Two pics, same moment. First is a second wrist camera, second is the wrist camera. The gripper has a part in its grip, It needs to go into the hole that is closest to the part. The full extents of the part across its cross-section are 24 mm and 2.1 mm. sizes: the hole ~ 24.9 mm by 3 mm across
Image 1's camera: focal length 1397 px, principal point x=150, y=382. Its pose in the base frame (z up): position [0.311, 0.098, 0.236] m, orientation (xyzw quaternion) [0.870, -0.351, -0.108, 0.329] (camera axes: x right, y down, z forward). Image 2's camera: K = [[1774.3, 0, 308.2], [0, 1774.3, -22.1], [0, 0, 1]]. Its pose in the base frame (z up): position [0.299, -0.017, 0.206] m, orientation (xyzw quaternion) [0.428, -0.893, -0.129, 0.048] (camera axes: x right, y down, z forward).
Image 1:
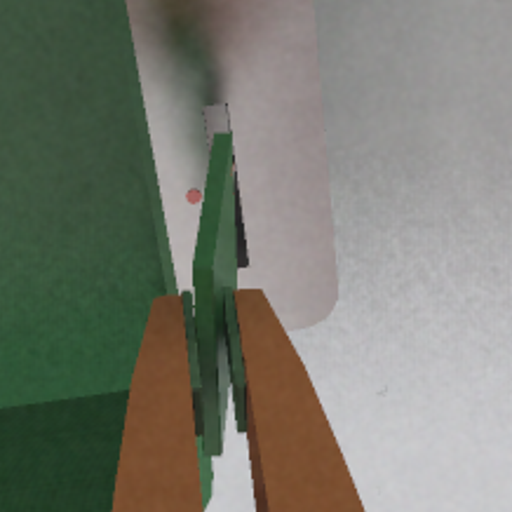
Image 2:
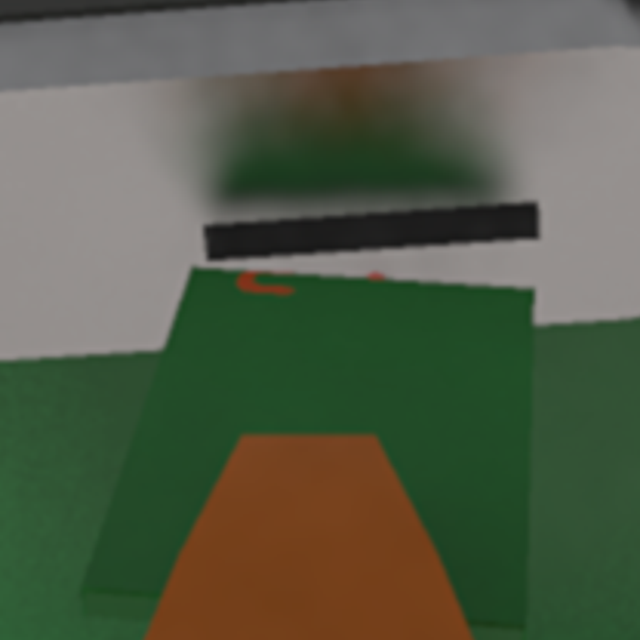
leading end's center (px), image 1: x=226, y=221
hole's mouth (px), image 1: x=227, y=190
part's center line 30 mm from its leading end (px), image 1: x=209, y=356
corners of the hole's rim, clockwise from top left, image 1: x=202, y=106, x=227, y=103, x=249, y=266, x=227, y=270
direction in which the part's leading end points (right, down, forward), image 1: [0.11, -0.57, 0.81]
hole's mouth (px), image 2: x=371, y=231
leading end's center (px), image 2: x=361, y=288
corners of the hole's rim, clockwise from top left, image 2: x=202, y=224, x=538, y=201, x=540, y=239, x=206, y=262
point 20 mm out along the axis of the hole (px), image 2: x=374, y=360
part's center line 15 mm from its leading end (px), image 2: x=336, y=423
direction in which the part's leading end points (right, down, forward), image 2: [0.13, -0.40, 0.91]
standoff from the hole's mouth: 8.1 mm
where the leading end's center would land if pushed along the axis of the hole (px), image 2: x=361, y=240
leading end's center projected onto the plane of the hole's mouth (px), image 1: x=221, y=185

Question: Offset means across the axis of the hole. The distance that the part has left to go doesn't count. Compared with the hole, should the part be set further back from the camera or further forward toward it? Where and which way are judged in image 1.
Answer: Further back

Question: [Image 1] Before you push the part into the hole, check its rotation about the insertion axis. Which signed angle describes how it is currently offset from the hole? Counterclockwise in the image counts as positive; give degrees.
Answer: -5°

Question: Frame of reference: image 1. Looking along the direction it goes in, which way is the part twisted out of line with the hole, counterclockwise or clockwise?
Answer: It's twisted 5° clockwise out of line.

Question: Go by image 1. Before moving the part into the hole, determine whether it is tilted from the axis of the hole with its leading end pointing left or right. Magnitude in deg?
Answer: right, 8°

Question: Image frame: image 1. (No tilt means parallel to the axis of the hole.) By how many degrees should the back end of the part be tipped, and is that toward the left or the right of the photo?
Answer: 8°, toward the right.

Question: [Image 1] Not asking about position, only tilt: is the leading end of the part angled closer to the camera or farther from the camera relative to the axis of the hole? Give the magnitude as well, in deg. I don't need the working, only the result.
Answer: farther, 7°

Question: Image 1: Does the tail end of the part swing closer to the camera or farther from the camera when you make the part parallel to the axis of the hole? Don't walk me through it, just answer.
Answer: farther

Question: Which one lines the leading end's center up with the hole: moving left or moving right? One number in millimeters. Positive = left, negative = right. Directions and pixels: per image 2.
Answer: -0.8

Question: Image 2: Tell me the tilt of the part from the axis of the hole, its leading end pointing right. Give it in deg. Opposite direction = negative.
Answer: 6

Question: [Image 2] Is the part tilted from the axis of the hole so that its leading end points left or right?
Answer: right
